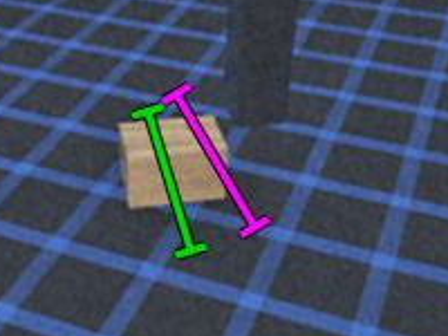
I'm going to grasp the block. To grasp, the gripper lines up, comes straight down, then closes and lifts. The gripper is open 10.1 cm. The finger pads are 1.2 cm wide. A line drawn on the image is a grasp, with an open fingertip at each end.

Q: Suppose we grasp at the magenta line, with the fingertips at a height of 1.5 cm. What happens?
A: It's held firmly, and lifts cleanly.
